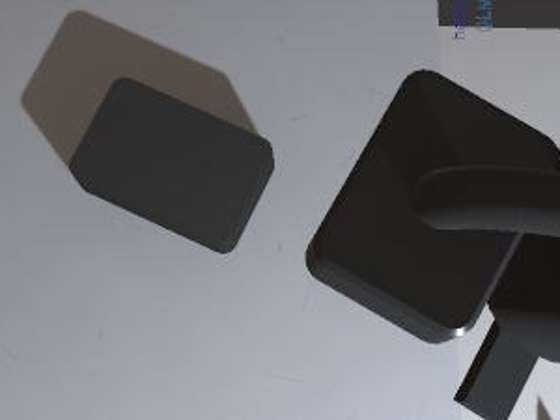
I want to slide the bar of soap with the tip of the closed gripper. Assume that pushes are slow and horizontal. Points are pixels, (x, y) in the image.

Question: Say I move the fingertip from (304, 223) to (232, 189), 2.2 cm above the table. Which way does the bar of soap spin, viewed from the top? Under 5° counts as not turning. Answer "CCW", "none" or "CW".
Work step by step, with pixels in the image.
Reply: In the image, it goes mostly left.
The center of mass is at (174, 165). Projected to the push's height, it's at (172, 161).
The push's line passes through the center of mass.
Pushing left, through the center of mass, slides it with almost no turn.
Answer: none
